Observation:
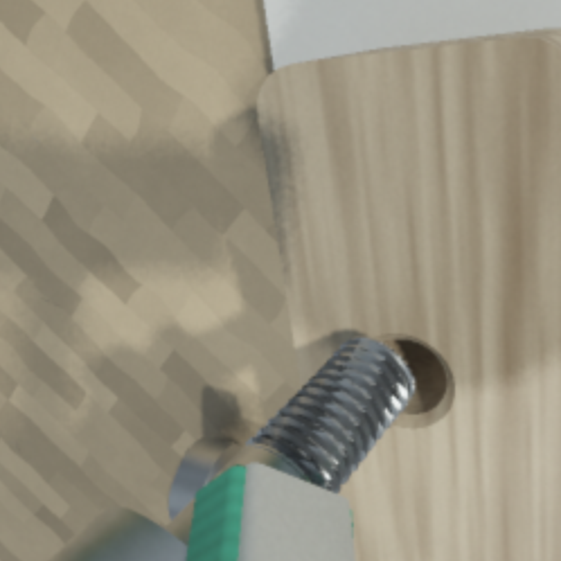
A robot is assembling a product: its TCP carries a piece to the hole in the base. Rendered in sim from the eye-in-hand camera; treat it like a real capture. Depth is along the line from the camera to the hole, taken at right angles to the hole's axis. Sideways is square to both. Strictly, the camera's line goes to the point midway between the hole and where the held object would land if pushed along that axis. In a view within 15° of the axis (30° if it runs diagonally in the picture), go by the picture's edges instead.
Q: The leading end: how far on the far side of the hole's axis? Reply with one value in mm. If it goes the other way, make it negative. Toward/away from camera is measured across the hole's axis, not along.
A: -3.8

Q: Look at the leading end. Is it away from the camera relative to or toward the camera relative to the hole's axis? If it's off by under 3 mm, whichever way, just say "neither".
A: Toward

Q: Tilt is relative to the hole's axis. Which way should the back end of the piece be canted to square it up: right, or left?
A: It should be canted right.

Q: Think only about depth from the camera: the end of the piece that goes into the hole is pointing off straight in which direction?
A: Toward the camera
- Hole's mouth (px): (401, 382)
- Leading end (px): (378, 370)
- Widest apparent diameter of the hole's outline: 88 px
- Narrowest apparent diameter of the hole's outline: 71 px
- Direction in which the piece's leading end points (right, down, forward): [0.56, -0.53, 0.64]
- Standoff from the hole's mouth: 6.3 mm
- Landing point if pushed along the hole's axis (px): (389, 354)
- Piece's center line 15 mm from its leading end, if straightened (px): (348, 414)
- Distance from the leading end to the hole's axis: 6.1 mm
